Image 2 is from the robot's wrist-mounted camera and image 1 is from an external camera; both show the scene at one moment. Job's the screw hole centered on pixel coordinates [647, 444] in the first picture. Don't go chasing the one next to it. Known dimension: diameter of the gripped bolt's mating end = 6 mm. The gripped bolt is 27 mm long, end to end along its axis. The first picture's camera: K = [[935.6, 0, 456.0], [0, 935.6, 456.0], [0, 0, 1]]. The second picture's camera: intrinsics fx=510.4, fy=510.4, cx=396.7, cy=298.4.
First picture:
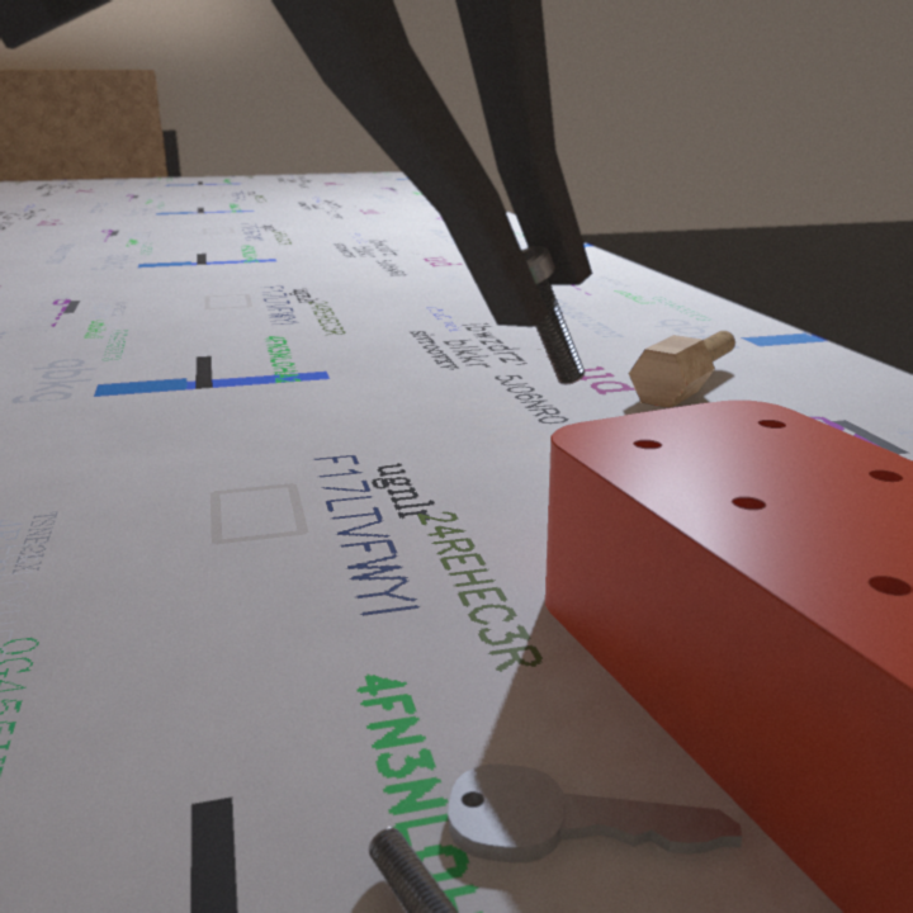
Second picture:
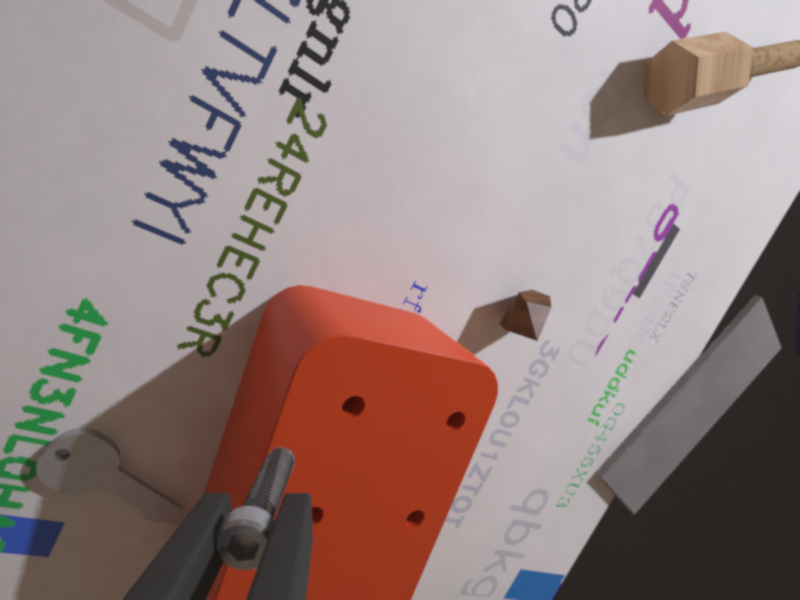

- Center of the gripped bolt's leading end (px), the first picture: (571, 377)
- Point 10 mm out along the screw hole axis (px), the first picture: (651, 400)
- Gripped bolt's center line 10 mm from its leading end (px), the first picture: (554, 334)
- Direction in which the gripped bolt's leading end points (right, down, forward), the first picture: [0.39, 0.77, 0.50]
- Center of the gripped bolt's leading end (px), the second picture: (281, 459)
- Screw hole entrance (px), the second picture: (353, 406)
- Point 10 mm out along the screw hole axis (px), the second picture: (367, 427)
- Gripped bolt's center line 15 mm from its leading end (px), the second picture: (262, 502)
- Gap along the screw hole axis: 19.3 mm
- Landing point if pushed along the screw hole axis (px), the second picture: (264, 412)
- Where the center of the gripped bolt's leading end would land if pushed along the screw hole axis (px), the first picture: (567, 467)
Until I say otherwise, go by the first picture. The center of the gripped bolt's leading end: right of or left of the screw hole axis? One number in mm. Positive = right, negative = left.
-16.4
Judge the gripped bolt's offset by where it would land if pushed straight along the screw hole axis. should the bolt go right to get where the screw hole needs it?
yes
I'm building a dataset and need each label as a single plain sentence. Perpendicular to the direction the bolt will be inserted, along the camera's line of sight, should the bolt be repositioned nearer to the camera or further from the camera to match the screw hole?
It should be repositioned further from the camera.
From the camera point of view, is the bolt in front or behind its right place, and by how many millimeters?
In front, 16.1 mm
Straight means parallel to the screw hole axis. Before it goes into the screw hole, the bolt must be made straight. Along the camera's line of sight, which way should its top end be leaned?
Away from the camera
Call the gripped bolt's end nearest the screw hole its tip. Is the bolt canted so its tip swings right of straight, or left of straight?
Right
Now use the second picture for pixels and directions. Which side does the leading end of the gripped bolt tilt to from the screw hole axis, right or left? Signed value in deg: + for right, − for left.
19
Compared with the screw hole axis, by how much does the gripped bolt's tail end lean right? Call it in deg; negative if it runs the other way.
-19
